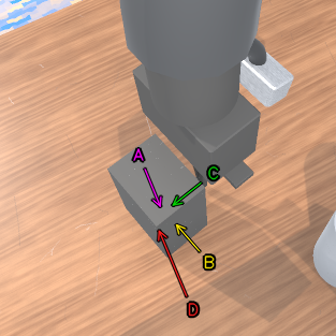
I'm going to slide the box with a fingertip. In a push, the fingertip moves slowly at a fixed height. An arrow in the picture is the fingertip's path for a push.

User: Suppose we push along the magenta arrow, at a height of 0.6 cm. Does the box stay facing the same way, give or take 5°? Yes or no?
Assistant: Yes
